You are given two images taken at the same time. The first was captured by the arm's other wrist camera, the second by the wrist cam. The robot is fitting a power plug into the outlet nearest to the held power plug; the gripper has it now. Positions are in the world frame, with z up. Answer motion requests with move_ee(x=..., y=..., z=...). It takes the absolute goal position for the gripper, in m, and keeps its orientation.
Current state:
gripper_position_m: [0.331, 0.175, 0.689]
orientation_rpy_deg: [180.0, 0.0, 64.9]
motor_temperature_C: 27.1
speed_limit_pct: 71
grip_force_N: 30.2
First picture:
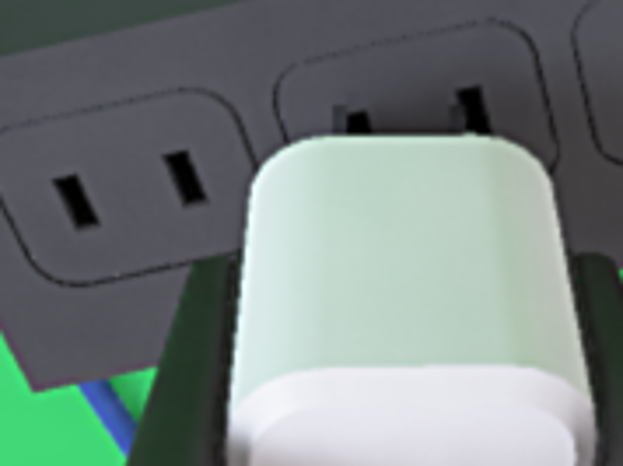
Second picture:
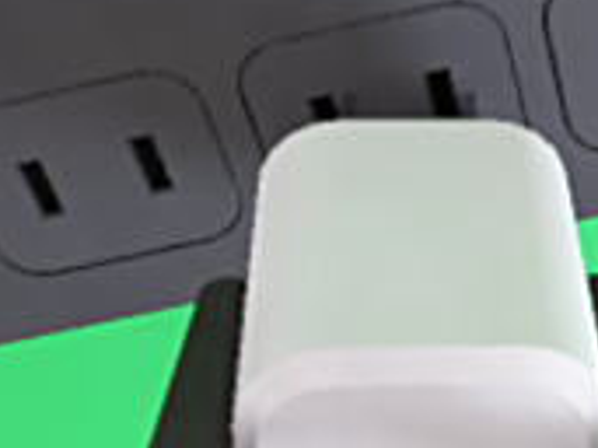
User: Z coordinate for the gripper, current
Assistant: 0.689 m
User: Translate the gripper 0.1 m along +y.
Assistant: move_ee(x=0.331, y=0.275, z=0.689)
